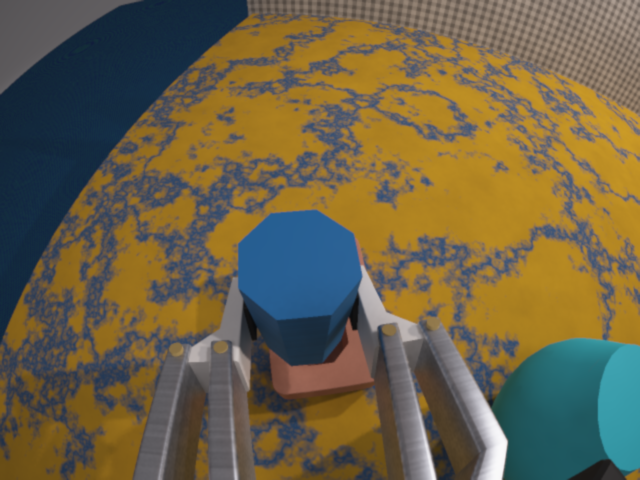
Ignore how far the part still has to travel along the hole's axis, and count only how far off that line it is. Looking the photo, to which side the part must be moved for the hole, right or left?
Right

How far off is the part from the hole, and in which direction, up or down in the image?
8.2 mm down
